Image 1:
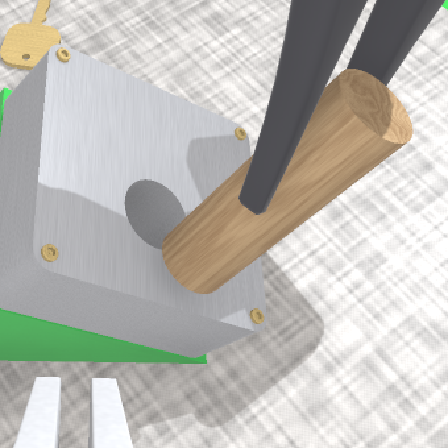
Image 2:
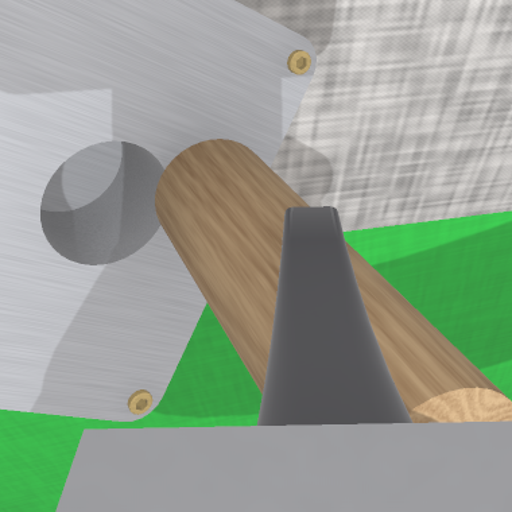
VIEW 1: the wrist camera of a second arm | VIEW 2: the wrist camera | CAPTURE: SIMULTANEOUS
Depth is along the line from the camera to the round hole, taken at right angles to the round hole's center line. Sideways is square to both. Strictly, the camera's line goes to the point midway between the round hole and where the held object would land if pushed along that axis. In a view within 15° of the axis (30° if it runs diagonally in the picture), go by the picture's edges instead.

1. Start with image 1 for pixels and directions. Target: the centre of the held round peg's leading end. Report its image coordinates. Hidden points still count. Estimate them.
(193, 260)

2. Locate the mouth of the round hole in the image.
(156, 214)

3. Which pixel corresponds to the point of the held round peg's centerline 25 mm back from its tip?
(238, 221)

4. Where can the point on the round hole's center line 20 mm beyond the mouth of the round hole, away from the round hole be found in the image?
(193, 189)

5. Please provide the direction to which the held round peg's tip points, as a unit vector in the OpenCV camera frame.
[-0.48, 0.55, 0.69]

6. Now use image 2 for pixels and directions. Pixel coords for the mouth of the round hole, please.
(107, 204)

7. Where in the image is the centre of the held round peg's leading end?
(212, 194)

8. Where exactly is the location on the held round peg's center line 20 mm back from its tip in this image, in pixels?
(246, 237)

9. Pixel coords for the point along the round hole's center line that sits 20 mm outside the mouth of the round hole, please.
(144, 245)

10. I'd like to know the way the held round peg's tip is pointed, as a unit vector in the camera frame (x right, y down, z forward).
[-0.41, -0.30, 0.86]

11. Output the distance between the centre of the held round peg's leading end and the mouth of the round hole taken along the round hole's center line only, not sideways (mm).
6.5

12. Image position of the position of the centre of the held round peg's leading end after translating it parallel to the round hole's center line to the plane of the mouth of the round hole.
(199, 183)

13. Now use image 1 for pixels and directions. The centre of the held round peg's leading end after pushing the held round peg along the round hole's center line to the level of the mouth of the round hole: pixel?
(181, 267)

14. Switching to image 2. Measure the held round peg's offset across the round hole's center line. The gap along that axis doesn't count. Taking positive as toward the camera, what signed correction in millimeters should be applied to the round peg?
+12.4 mm

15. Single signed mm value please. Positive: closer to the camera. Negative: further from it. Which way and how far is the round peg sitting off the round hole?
-12.4

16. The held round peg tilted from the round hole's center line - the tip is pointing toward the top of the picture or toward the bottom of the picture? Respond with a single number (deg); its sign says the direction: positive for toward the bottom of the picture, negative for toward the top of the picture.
-6

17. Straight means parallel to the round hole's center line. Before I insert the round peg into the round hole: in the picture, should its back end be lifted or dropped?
Lifted

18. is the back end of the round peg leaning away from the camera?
no

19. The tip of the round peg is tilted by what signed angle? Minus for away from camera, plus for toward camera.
-4°

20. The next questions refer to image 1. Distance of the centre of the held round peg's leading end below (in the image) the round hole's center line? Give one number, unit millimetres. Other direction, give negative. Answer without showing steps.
+19.7

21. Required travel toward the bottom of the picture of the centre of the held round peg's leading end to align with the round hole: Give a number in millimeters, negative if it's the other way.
-19.7
